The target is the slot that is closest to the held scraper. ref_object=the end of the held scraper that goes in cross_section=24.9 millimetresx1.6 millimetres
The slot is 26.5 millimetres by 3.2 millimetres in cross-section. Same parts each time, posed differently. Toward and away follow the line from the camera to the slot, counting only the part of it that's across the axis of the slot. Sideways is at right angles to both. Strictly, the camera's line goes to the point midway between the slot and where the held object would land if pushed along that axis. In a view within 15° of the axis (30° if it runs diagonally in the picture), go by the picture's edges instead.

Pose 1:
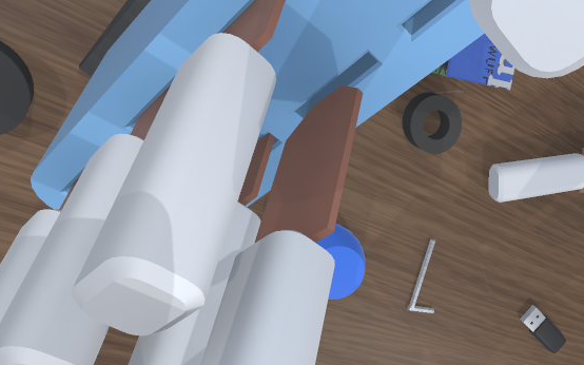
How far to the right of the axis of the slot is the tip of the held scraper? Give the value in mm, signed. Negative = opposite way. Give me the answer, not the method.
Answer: -0.9

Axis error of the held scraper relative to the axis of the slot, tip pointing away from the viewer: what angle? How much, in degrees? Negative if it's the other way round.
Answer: 0

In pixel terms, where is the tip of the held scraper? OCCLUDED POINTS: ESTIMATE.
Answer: (328, 96)

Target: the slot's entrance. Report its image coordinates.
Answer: (334, 89)

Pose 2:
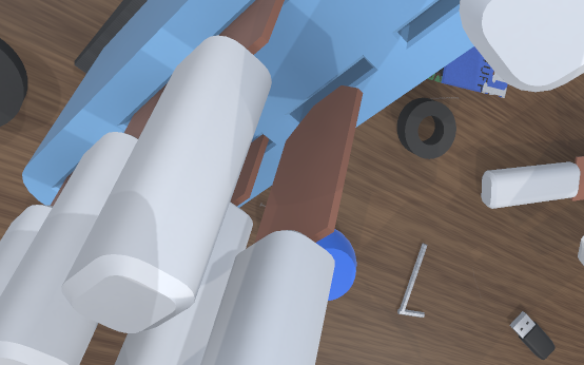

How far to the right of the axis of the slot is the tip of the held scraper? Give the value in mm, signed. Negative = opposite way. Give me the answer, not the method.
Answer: 0.0

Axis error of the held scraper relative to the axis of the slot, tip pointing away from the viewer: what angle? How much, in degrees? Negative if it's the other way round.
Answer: 0

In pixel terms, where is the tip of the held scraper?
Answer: (328, 96)

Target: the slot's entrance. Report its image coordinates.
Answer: (329, 93)

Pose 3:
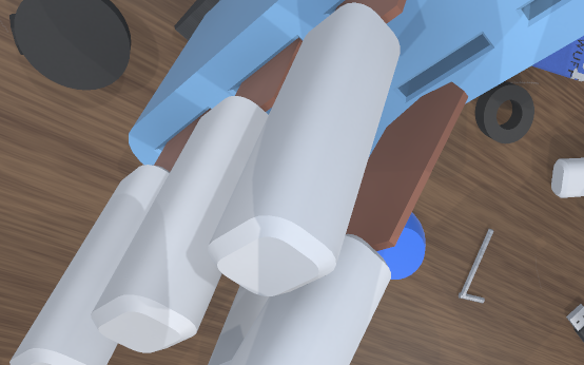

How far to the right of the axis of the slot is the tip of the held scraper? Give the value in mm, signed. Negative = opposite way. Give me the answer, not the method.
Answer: 0.1

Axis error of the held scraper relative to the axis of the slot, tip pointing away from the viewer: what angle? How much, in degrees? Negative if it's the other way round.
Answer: -5

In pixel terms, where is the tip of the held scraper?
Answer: (437, 90)

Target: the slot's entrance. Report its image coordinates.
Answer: (441, 69)
